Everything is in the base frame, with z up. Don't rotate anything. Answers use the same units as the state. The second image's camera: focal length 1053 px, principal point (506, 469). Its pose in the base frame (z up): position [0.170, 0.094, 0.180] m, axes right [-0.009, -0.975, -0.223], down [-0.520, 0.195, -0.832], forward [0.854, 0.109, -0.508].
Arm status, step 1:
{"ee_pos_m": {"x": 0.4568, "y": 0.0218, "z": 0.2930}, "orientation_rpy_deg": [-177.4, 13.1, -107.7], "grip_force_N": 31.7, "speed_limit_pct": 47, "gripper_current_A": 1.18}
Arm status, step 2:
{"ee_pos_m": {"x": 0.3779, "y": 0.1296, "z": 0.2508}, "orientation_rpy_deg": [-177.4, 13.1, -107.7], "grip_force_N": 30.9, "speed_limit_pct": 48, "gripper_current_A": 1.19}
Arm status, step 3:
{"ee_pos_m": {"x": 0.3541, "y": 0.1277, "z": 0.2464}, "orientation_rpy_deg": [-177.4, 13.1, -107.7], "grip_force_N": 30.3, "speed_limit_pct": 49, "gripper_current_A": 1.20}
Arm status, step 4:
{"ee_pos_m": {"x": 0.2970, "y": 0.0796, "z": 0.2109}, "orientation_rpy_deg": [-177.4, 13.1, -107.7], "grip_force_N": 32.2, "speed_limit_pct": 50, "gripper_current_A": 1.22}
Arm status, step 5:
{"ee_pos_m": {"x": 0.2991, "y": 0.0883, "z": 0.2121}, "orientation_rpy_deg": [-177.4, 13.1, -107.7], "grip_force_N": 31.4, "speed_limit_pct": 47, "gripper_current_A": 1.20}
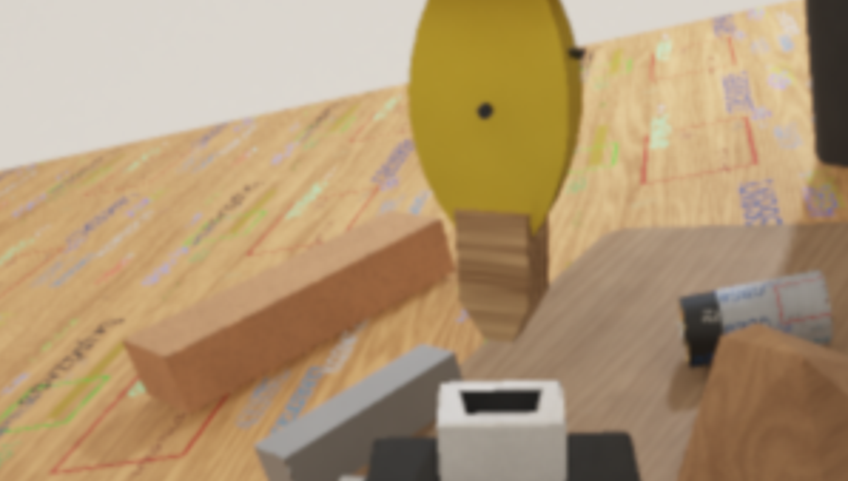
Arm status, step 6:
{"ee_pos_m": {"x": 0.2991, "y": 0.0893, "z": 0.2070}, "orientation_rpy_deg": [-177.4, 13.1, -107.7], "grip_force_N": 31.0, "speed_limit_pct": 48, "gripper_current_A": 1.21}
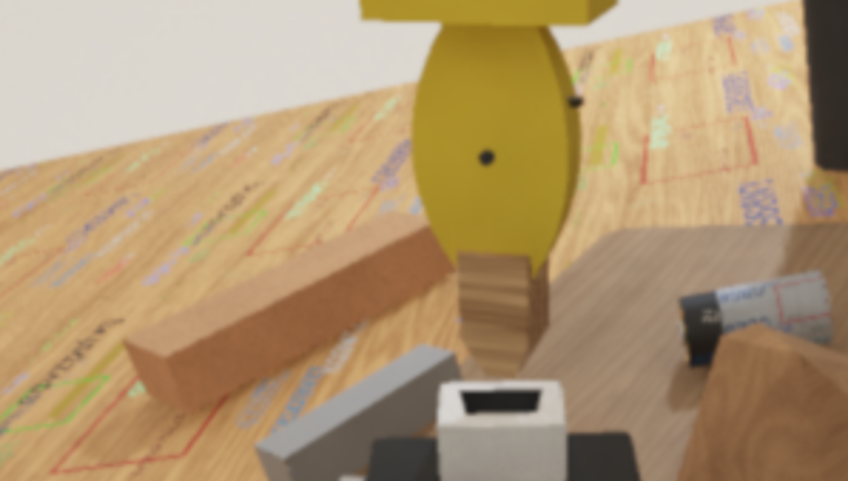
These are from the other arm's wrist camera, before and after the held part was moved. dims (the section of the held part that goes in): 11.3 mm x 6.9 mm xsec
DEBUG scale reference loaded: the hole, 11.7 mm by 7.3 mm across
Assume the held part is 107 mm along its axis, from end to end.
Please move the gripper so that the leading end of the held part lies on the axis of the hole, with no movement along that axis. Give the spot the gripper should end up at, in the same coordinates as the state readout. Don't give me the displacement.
{"x": 0.2965, "y": 0.0896, "z": 0.2071}
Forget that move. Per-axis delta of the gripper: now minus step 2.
{"x": -0.0788, "y": -0.0403, "z": -0.0438}
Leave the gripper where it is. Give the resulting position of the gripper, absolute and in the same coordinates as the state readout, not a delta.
{"x": 0.2991, "y": 0.0893, "z": 0.2070}
